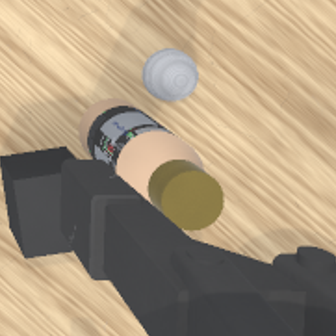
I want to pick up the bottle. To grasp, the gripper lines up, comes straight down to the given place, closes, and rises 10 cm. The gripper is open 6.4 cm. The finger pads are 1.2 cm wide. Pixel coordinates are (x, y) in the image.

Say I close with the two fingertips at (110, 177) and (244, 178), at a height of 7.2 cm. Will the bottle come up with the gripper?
Yes.
